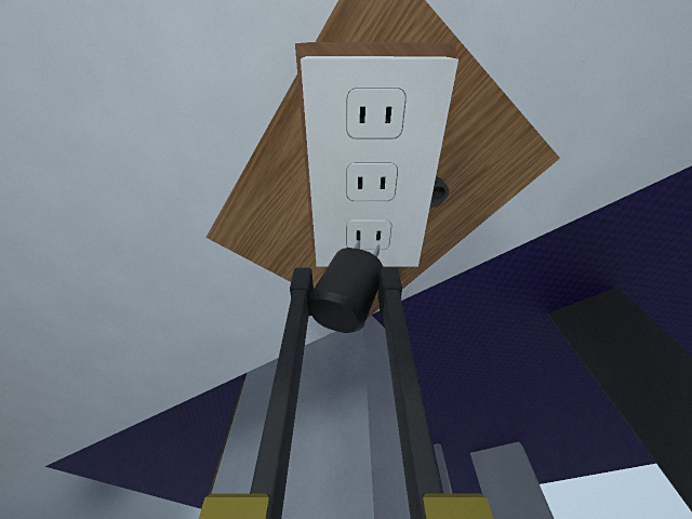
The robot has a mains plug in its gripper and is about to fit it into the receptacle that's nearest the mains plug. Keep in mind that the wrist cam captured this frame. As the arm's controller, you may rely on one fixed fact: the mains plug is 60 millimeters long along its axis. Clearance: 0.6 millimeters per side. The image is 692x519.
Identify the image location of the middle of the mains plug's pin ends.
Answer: [368, 246]
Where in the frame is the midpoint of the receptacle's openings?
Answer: [368, 235]
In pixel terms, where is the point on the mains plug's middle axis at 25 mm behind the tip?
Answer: [356, 271]
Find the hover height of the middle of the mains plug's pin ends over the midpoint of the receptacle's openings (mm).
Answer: 5.7
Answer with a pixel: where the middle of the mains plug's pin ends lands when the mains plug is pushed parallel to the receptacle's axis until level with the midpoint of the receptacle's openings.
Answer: [368, 241]
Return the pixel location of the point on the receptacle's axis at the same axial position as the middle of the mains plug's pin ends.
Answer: [369, 240]
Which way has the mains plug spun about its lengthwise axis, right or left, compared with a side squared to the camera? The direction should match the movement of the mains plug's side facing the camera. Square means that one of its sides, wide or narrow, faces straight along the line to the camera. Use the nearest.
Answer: Left
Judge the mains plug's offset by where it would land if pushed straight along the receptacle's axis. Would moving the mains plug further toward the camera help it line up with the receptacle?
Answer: Yes
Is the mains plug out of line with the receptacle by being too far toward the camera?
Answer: No
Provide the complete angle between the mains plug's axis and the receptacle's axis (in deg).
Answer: 20
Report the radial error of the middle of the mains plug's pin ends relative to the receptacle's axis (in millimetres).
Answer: 4.4
